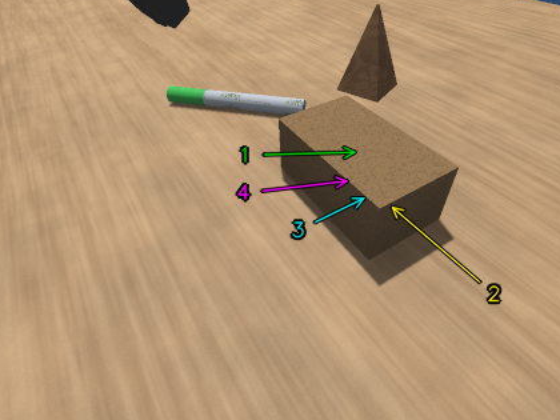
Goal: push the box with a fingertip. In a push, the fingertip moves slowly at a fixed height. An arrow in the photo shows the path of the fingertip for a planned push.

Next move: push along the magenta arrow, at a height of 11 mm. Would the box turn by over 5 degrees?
No
